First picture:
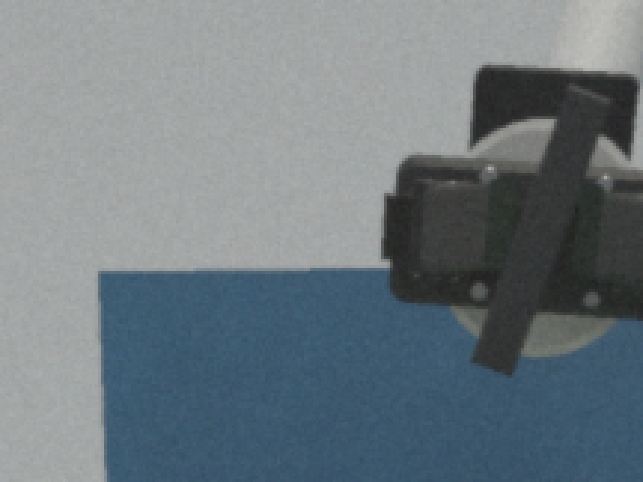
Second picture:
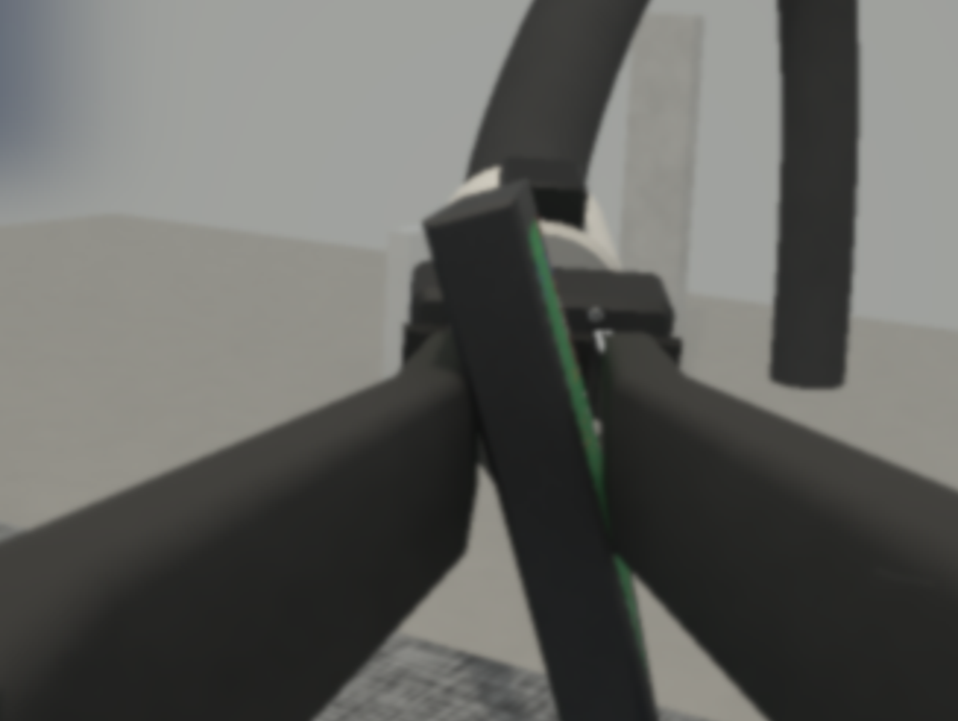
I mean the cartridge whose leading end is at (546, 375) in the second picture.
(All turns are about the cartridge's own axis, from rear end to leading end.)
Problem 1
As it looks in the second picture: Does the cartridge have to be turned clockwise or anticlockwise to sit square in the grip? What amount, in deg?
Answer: 15.1° clockwise

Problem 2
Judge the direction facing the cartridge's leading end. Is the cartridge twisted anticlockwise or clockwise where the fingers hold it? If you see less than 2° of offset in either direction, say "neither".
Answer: Clockwise

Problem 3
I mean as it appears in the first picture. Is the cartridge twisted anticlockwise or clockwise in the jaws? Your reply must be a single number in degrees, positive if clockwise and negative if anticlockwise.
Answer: 15.1

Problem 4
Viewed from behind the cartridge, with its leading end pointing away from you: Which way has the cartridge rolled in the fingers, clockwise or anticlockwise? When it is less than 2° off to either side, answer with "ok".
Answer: Anticlockwise
